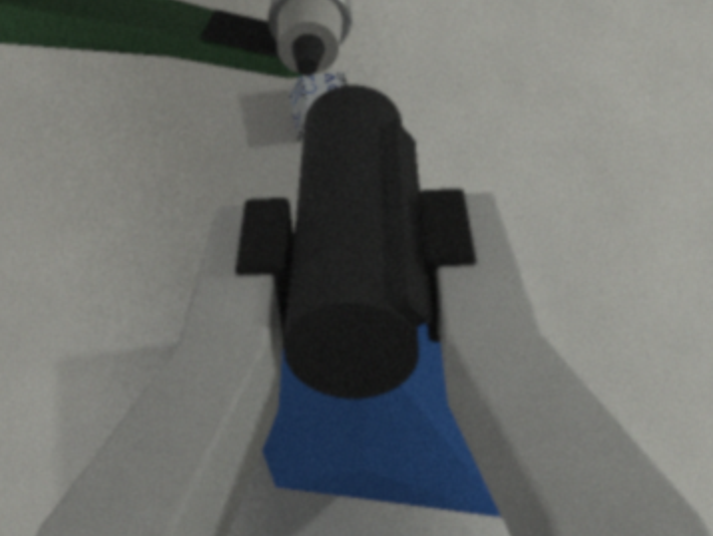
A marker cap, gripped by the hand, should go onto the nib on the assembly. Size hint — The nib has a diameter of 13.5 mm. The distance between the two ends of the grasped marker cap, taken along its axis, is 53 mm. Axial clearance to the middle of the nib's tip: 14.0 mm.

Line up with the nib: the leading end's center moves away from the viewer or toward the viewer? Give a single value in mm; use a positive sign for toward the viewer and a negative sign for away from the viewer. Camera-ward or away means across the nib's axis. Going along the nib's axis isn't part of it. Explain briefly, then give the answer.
Leading end at (353, 125), nib at (307, 67)
Gap along the axis ≈ 14.0 mm
Pushed straight on, it lands at (352, 85)
Its miss has a component of 17.0 px away from the viewer
Scale that way ≈ 4.43 px/mm
Offset = 17.0 / 4.43 = 3.8 mm
Answer: 3.8

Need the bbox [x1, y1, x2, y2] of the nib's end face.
[296, 58, 317, 76]

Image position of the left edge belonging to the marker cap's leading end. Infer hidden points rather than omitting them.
(304, 124)

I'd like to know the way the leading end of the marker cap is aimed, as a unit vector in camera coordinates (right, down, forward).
[0.06, -0.50, 0.87]

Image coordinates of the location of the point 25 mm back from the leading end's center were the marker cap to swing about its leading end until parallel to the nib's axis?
(354, 215)

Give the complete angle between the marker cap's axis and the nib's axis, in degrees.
1
